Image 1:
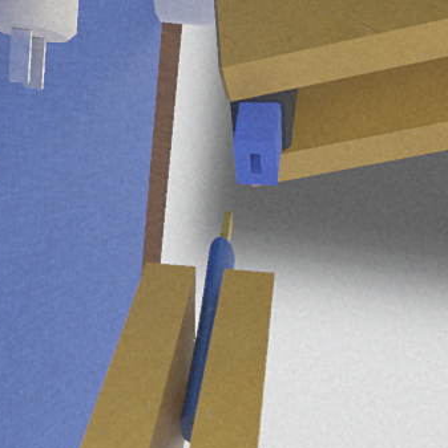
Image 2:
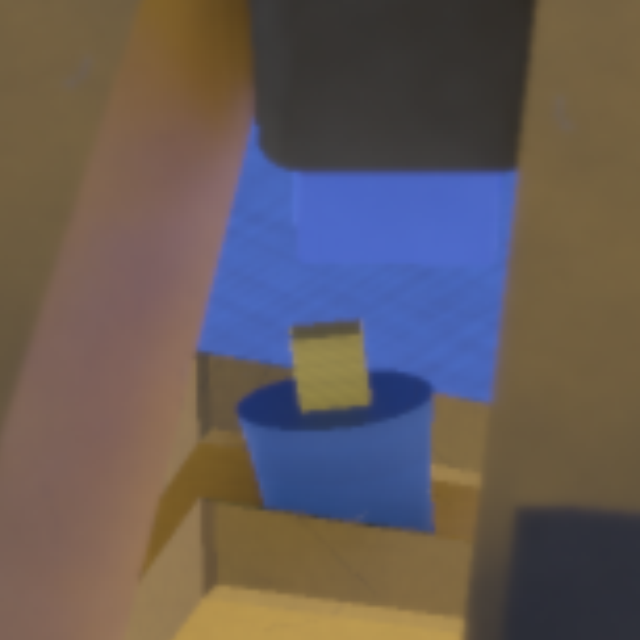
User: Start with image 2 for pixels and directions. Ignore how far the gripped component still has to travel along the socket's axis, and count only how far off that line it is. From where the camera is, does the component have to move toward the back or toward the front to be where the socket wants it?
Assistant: front
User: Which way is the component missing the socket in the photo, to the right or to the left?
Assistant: It's missing it to the left.
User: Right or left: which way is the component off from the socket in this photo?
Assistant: It's off to the left.
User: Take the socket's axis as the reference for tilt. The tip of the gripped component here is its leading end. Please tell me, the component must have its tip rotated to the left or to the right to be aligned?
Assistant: To the right.
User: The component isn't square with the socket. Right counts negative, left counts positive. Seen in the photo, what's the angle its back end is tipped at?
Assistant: -3°
